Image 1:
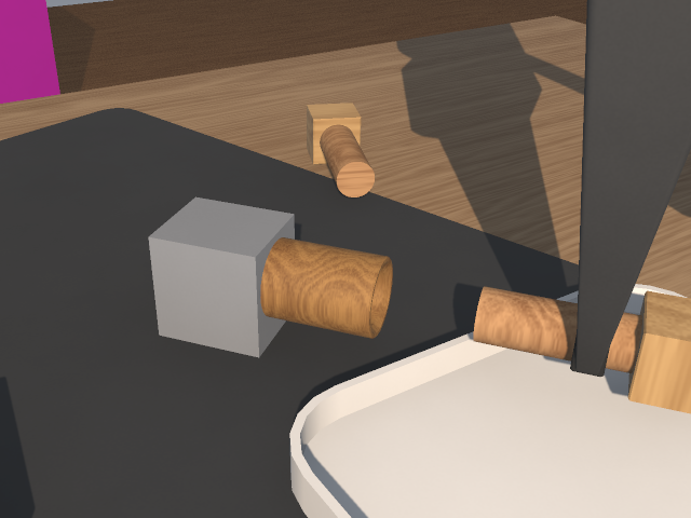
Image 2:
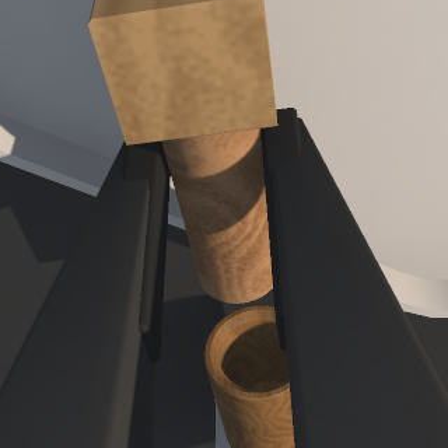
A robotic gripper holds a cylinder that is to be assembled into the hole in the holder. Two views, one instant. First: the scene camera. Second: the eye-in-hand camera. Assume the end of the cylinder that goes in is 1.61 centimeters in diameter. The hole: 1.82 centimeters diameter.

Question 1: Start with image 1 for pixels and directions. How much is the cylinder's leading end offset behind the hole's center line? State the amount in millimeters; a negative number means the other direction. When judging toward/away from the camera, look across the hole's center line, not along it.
0

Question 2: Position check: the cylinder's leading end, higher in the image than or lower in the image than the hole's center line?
Higher

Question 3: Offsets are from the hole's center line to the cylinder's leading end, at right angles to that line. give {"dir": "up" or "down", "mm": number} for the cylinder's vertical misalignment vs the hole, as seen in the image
{"dir": "up", "mm": 1}

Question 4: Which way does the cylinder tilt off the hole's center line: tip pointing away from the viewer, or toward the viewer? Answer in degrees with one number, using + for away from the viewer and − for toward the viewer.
0

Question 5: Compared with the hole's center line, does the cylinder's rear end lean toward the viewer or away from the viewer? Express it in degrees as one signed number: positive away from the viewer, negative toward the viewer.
0

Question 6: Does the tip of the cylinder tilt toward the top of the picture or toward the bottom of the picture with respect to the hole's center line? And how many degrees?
0°
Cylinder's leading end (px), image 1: (479,313)
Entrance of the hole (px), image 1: (381,297)
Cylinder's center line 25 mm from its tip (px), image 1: (568,331)
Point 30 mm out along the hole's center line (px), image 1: (482,317)
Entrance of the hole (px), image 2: (258,349)
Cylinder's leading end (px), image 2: (239,270)
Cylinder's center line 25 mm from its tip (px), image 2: (220,177)
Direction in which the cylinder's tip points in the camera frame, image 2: [0.17, 0.71, 0.69]
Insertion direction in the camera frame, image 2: [0.16, 0.70, 0.69]
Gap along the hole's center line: 29 mm
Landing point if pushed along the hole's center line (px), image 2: (256,352)
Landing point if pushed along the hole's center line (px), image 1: (382,295)
